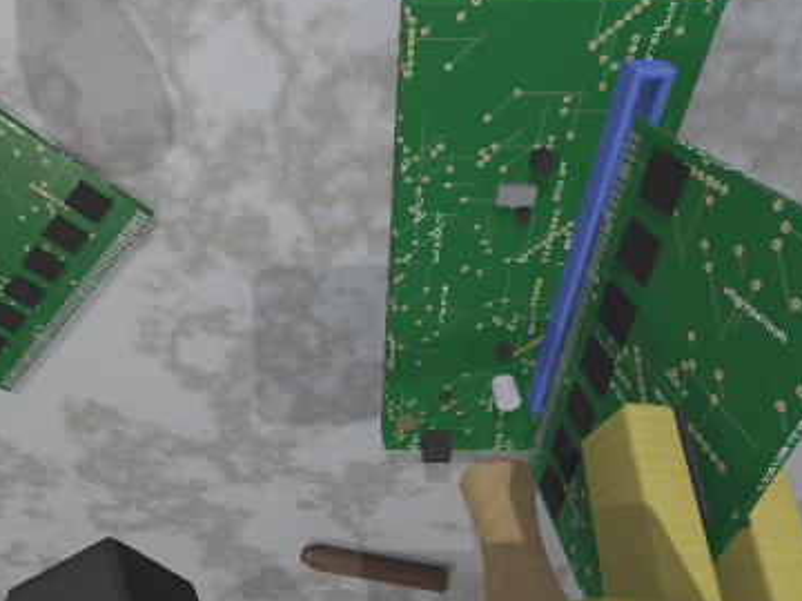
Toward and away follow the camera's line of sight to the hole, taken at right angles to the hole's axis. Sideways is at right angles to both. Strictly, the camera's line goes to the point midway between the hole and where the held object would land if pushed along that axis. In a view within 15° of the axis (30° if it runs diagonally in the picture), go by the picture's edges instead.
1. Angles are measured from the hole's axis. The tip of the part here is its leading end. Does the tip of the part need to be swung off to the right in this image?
Yes.

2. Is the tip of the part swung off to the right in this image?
No.

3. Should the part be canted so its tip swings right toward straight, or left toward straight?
Right

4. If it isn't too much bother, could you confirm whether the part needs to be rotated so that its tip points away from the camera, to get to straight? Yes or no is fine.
No

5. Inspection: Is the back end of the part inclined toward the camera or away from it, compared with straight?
The back end is inclined 2° toward the camera.

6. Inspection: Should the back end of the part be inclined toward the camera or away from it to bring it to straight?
The back end should be inclined 2° away from the camera.

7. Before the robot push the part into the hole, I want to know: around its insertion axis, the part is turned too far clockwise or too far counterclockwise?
Too far clockwise

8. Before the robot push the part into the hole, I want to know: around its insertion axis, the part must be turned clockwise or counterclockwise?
Counterclockwise

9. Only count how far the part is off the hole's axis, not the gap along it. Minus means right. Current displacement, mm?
8 mm

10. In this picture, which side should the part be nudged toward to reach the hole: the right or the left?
It should be nudged toward the right.

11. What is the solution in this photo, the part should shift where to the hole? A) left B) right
B
